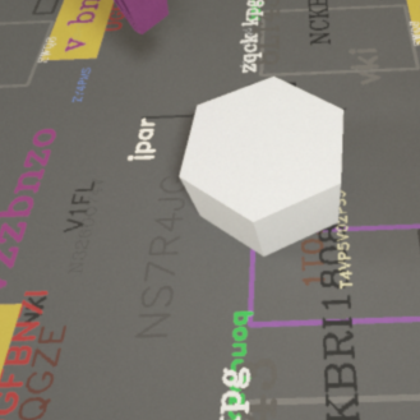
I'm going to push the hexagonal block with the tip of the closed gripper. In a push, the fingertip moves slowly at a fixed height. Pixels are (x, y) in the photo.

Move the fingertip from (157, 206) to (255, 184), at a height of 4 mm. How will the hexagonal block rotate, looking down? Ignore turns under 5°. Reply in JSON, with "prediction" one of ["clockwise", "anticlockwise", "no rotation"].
{"prediction": "no rotation"}
